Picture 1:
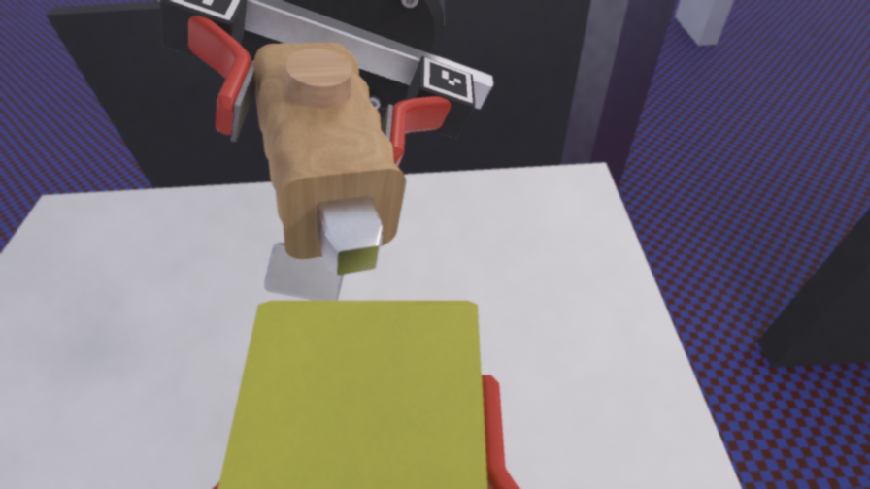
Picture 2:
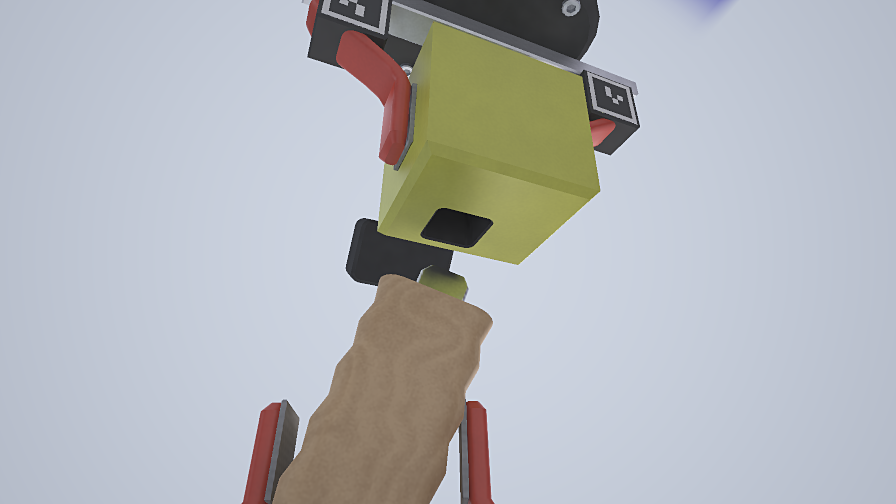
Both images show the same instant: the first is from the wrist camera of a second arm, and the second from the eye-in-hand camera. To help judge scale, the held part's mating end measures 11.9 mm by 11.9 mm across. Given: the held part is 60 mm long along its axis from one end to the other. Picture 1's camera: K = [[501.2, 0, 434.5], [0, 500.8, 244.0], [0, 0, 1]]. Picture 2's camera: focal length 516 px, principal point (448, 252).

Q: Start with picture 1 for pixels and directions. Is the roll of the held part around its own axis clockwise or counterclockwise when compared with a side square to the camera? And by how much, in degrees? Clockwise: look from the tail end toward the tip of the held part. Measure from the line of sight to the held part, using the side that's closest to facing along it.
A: Counterclockwise, 13°
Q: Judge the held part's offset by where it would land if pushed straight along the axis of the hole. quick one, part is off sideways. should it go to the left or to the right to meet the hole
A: to the right
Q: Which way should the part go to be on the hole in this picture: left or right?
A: right
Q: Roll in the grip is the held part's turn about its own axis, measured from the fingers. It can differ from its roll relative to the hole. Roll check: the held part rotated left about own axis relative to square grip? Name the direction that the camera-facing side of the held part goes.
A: Yes
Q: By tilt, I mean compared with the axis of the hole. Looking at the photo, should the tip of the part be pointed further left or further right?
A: It should be pointed further left.
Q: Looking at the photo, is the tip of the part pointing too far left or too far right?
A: It's pointing too far right.
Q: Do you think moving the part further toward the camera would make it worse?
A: Yes
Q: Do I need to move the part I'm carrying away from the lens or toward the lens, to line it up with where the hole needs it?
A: I need to move it away from the lens.
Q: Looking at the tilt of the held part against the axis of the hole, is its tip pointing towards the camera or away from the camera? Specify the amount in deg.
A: Towards, 4°
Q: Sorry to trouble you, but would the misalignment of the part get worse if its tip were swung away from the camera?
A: No
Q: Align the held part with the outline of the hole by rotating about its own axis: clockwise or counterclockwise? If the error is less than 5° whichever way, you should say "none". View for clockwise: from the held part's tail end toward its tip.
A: Clockwise
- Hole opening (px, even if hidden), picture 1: (356, 321)
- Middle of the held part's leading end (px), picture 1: (357, 260)
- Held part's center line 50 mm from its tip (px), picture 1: (311, 108)
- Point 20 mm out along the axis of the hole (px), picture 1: (364, 241)
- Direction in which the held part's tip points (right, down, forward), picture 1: [0.32, 0.78, -0.54]
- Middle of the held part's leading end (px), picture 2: (445, 280)
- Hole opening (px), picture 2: (456, 229)
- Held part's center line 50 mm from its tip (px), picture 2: (360, 488)
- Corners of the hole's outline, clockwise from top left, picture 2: (440, 207), (493, 221), (469, 248), (420, 236)
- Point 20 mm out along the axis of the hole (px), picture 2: (455, 304)
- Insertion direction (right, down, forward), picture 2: [0.02, -0.86, 0.51]
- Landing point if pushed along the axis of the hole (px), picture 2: (446, 242)
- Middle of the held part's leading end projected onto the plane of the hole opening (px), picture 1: (353, 307)
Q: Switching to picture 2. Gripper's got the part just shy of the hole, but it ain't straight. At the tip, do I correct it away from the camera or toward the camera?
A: Toward
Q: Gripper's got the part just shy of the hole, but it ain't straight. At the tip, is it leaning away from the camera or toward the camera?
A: Away
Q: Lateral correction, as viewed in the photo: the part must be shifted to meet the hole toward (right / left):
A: Right
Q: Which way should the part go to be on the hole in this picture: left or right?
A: right
